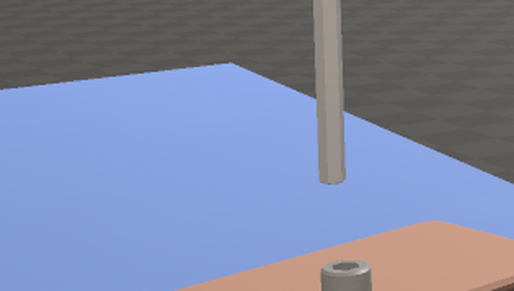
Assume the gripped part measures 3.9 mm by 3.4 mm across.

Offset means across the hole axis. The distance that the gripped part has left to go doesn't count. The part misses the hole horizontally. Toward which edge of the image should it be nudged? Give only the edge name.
right
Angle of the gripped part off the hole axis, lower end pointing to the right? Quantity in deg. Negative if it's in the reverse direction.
-1
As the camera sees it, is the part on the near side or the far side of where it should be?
the far side
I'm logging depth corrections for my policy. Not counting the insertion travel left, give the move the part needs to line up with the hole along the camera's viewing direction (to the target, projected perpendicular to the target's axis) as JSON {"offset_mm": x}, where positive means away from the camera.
{"offset_mm": -1}
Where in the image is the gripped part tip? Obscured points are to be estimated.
(332, 181)
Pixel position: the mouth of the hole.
(345, 266)
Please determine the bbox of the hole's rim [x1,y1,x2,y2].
[332, 262, 358, 270]
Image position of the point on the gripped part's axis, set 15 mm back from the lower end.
(329, 78)
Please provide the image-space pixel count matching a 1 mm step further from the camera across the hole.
2.0
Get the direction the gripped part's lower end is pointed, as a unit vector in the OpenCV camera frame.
[0.02, 1.00, 0.09]
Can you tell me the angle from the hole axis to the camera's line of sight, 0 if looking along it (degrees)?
73
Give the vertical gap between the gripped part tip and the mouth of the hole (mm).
12
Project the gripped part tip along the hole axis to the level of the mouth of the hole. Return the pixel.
(337, 264)
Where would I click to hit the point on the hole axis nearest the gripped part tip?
(340, 183)
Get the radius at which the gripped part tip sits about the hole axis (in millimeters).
2
